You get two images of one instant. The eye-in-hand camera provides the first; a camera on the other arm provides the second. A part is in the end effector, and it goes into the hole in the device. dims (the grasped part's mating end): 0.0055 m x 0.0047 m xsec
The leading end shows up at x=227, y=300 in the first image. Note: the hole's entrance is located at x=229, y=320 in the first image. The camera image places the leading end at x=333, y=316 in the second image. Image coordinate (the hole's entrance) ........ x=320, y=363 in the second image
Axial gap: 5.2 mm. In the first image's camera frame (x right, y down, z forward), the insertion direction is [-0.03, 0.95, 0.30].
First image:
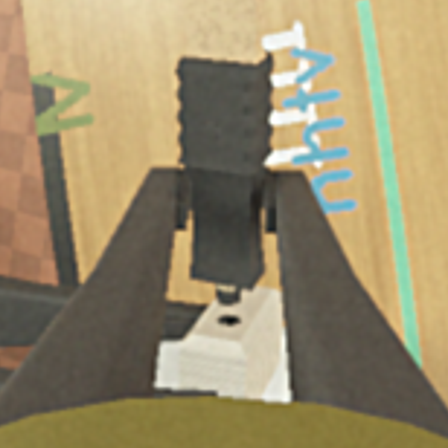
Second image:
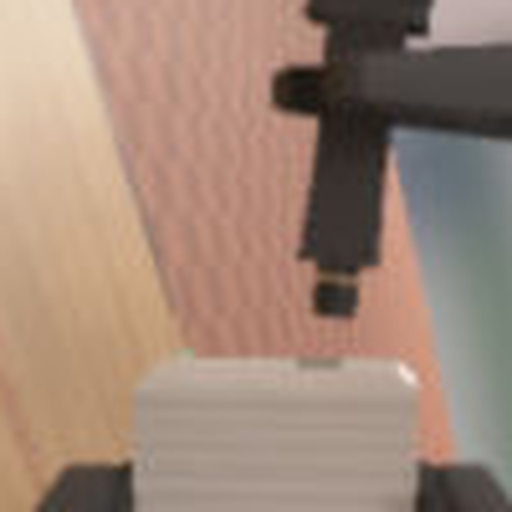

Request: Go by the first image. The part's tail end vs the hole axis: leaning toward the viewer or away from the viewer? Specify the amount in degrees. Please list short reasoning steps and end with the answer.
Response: If it were straight, the part would be seen about 64° from end-on
It's seen about 58° from end-on
Its tail end leans 64 - 58 = 6° toward the viewer, so its leading end points away from the viewer
Answer: Toward, 6°
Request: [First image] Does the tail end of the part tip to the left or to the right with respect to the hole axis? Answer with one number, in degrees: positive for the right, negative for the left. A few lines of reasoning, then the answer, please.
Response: Leading end at x=227, y=300
50 mm back along its center line: x=225, y=60
If it were straight, that would be at x=234, y=54
The difference has a component of 8.5 px to the left
At about 5.56 px/mm, that's 8.5 / 5.56 = 1.5 mm
Its tail end leans asin(1.5 / 50) = 2° that way, so its leading end points to the right
Answer: -2
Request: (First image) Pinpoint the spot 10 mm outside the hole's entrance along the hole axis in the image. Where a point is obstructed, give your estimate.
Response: x=230, y=276
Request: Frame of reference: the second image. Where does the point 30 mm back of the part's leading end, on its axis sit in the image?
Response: x=366, y=39
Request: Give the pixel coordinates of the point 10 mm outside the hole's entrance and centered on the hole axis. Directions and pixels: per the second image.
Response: x=321, y=271
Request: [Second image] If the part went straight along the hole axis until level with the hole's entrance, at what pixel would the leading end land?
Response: x=332, y=363
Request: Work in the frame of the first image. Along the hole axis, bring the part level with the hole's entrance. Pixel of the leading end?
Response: x=227, y=323
